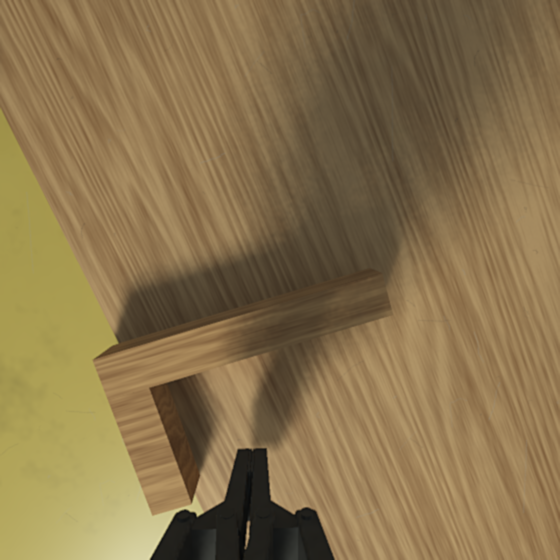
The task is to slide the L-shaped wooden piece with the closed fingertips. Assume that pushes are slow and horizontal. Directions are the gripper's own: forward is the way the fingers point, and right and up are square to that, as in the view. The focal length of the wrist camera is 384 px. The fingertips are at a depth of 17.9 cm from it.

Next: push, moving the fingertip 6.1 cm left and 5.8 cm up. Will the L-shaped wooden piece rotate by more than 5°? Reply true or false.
true

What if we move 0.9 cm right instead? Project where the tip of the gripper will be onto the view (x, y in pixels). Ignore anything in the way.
(272, 471)

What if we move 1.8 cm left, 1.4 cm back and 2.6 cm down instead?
(209, 547)
